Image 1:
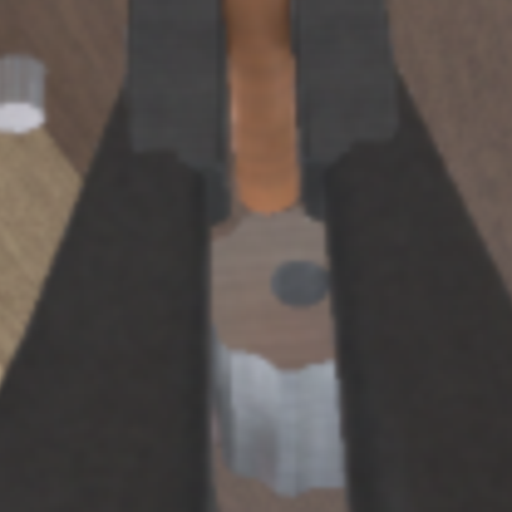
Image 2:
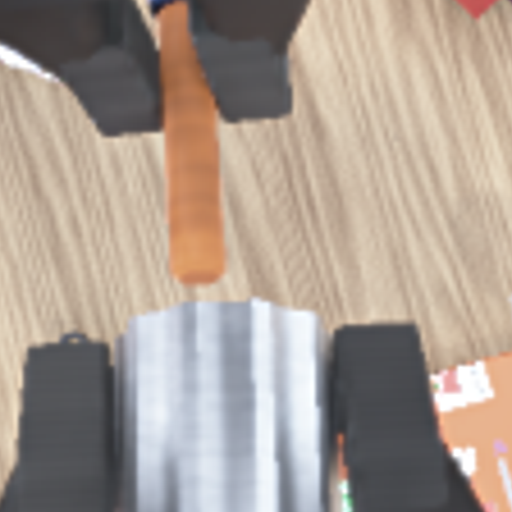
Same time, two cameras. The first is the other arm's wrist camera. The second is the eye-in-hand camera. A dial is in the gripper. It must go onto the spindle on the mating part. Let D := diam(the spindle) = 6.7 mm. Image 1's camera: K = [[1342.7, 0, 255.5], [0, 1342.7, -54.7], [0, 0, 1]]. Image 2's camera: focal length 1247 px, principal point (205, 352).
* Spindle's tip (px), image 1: (268, 196)
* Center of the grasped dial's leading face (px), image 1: (300, 283)
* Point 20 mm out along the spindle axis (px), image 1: (275, 309)
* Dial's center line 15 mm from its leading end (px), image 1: (299, 366)
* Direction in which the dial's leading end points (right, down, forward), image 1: [-0.01, -0.82, -0.58]
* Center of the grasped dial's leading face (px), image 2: (224, 339)
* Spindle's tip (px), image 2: (199, 279)
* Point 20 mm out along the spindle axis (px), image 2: (208, 442)
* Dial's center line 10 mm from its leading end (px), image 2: (225, 425)
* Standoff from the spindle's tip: 9.5 mm
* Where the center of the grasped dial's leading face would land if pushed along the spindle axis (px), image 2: (219, 261)
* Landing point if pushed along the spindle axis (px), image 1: (297, 227)

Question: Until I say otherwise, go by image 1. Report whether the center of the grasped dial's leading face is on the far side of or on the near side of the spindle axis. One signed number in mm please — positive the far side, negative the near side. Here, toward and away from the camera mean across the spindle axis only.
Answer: -4.8

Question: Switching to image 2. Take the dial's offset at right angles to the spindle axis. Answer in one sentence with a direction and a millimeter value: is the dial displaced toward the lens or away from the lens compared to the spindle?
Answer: It is displaced 5.2 mm toward the lens.

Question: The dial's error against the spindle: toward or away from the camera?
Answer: Toward
